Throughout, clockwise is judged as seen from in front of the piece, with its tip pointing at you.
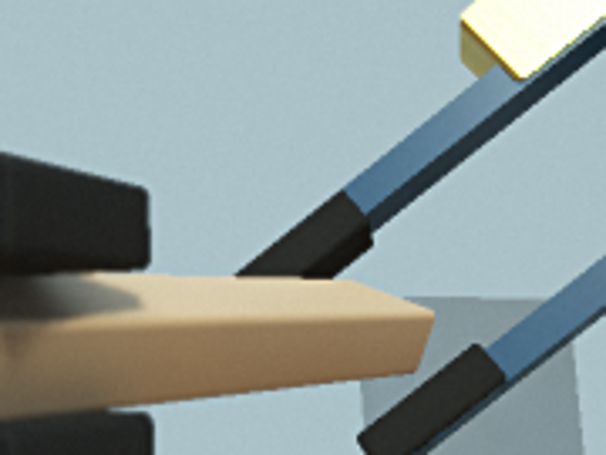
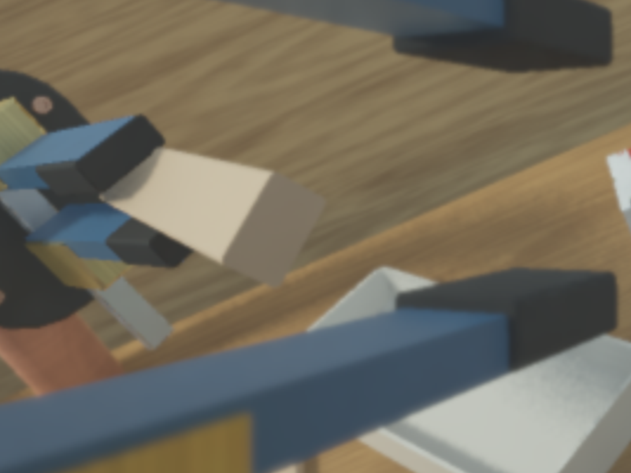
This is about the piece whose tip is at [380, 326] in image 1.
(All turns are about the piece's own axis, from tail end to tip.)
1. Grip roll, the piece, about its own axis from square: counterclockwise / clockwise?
counterclockwise
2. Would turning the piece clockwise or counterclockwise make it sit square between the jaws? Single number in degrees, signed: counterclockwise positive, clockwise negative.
-21
